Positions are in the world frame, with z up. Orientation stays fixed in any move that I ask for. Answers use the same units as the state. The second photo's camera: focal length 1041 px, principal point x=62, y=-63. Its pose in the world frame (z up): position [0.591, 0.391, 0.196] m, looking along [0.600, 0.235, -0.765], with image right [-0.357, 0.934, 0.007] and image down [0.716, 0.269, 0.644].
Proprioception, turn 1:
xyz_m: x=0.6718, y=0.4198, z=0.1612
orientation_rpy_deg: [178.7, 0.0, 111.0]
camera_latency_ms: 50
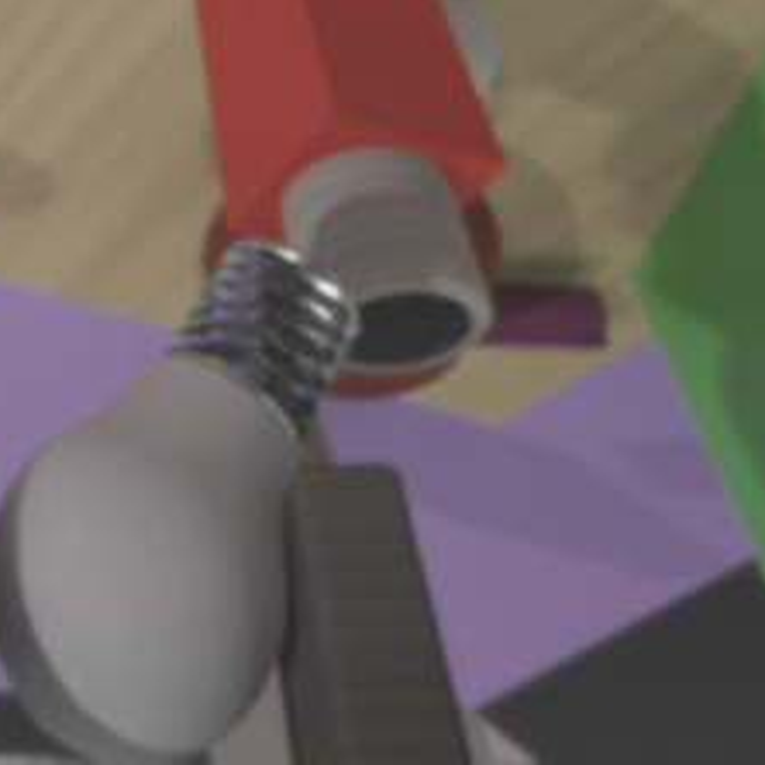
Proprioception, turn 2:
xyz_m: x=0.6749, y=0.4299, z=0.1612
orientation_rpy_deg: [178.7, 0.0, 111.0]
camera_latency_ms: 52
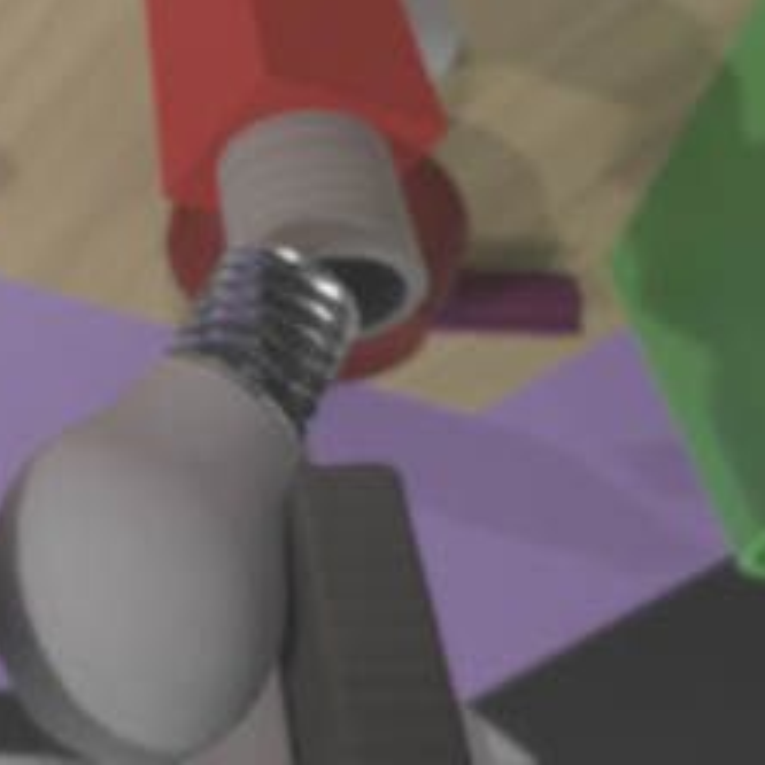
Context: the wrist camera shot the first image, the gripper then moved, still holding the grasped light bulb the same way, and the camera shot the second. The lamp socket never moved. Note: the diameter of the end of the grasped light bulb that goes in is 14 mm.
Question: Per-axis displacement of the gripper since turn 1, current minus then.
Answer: x=0.0031, y=0.0101, z=0.0000
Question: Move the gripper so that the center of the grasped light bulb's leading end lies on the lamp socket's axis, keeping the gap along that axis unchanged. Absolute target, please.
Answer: x=0.6806, y=0.4384, z=0.1612
